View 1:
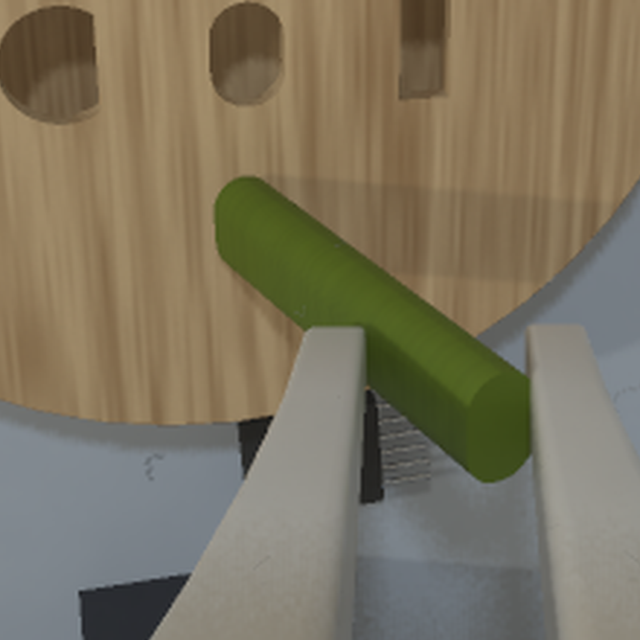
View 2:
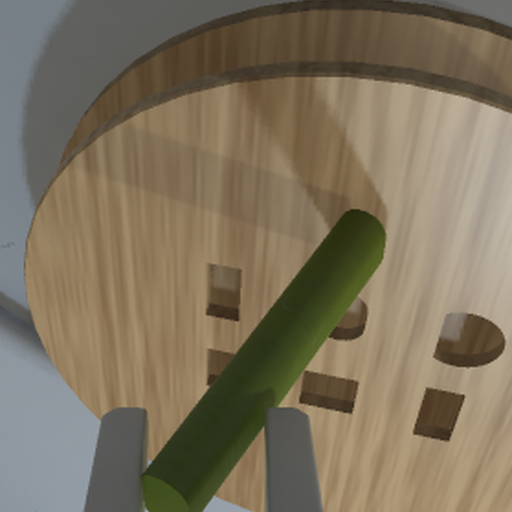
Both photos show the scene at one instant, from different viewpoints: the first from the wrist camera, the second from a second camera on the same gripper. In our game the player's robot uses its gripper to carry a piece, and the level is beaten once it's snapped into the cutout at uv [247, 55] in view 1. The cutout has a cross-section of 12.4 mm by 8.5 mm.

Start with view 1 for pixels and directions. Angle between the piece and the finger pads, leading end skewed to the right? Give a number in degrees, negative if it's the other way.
-32

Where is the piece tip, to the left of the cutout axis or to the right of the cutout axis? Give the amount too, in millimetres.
6.6 mm left

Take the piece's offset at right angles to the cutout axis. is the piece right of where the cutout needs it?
no

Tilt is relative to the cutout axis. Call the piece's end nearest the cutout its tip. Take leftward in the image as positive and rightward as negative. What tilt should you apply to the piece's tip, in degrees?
-18°

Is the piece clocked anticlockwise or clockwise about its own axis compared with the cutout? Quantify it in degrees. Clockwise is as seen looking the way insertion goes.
2 deg anticlockwise

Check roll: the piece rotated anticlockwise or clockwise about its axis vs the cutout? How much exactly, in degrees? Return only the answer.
2 deg anticlockwise

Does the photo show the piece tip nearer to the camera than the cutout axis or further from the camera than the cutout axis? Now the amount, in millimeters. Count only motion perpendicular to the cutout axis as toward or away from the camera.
18.9 mm further

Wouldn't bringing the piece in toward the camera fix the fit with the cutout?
Yes
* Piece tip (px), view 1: (244, 222)
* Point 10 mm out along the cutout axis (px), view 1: (260, 86)
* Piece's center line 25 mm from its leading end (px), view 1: (348, 305)
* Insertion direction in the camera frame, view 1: [-0.25, -0.42, 0.87]
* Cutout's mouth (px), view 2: (341, 316)
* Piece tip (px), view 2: (362, 239)
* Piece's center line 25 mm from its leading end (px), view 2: (279, 350)
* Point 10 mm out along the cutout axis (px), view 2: (330, 362)
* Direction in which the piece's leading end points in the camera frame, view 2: [0.52, -0.70, 0.48]
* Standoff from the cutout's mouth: 1.4 mm
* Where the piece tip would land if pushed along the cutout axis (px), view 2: (363, 232)
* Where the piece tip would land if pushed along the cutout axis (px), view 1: (243, 217)
